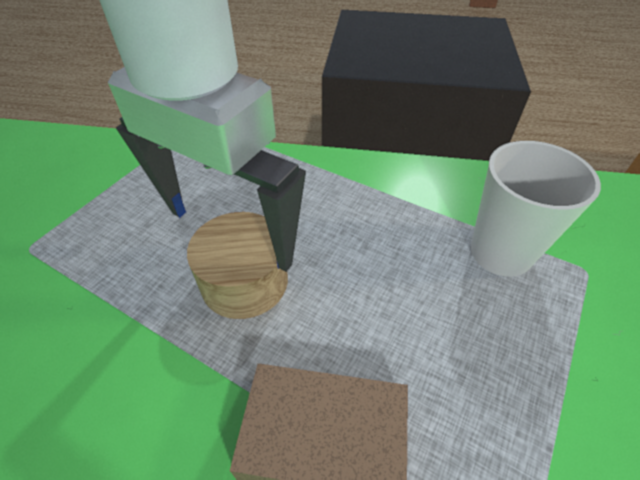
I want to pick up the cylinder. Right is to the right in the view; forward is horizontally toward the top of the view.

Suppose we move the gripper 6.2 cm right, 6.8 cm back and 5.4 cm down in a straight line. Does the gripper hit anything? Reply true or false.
true
